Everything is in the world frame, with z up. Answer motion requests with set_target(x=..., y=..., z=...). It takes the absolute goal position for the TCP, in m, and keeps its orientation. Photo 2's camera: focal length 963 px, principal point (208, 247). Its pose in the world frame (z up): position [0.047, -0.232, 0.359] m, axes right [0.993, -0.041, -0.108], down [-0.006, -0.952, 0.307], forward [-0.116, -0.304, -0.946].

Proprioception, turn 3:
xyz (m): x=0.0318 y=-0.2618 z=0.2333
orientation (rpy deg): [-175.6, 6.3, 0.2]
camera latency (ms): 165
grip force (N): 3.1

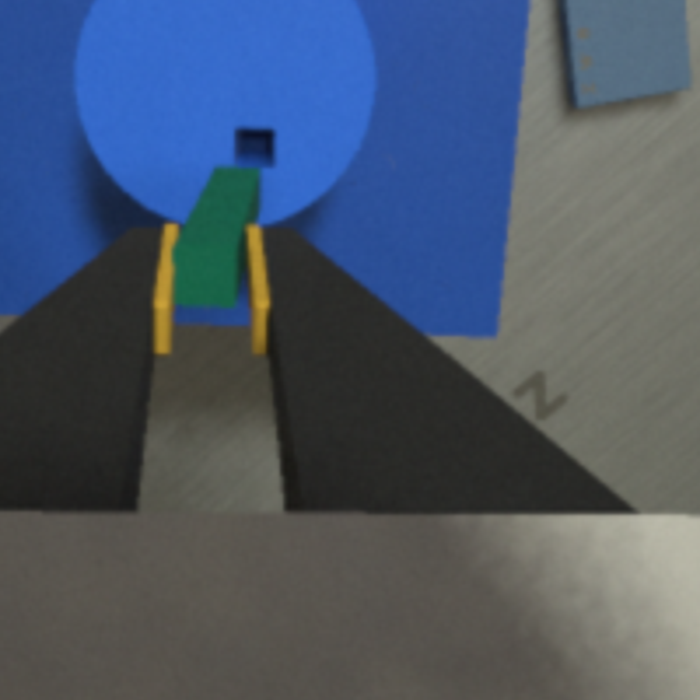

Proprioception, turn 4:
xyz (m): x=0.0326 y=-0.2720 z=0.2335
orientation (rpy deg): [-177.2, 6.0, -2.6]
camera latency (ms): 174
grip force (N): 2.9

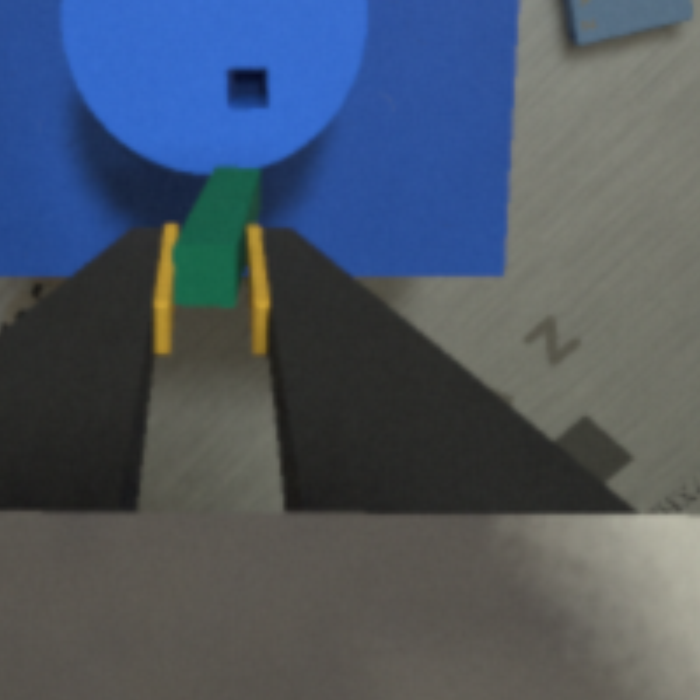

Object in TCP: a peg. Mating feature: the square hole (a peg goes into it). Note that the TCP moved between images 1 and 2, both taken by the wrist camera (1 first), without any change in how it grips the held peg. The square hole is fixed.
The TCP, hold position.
set_target(x=0.0326, y=-0.2720, z=0.2335)
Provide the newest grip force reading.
2.9 N
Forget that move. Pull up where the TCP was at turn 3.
x=0.0318 y=-0.2618 z=0.2333
